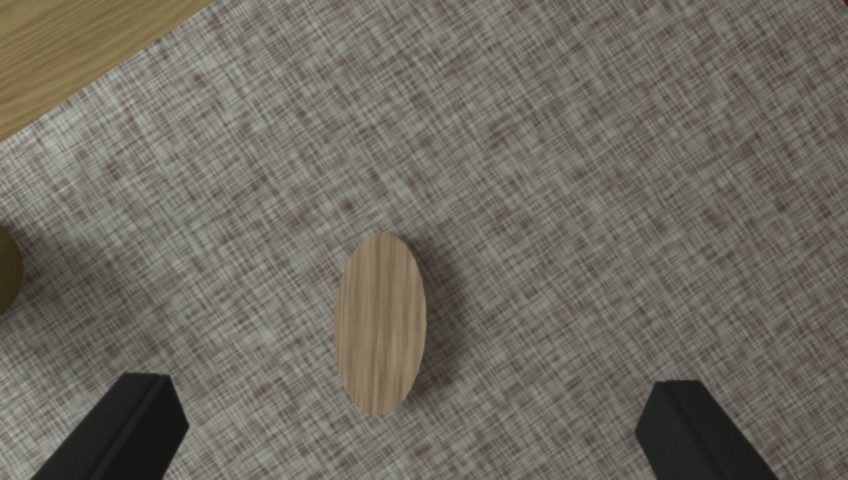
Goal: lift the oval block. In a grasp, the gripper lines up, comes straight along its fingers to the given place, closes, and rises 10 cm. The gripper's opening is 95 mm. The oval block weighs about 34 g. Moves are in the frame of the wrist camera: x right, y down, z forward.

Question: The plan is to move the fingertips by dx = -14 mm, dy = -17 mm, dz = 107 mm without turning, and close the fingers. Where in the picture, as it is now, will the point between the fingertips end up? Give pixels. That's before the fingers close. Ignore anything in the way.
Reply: (389, 276)

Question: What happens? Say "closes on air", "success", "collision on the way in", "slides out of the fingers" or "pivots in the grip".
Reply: success
